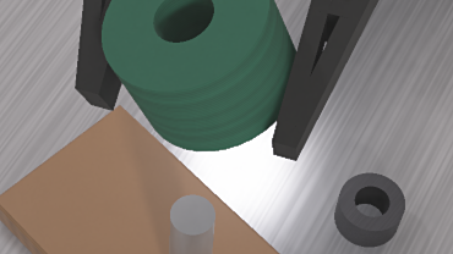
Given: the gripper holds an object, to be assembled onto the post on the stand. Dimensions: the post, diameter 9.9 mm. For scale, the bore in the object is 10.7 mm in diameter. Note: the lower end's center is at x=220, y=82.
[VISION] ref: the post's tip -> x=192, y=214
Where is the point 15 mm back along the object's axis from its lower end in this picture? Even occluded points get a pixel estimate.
x=194, y=34

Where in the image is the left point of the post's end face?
x=170, y=213

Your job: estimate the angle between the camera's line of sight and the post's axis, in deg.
28

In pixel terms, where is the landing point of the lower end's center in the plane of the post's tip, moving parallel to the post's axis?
x=211, y=204

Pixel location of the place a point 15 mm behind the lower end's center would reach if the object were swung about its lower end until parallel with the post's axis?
x=224, y=32

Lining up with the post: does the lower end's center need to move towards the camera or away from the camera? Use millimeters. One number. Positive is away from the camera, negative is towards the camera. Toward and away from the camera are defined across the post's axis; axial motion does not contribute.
-2.9

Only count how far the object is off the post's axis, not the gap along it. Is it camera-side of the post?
No.

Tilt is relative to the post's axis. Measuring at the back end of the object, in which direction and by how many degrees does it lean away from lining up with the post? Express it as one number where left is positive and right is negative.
+20°

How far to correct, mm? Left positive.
3.9 mm
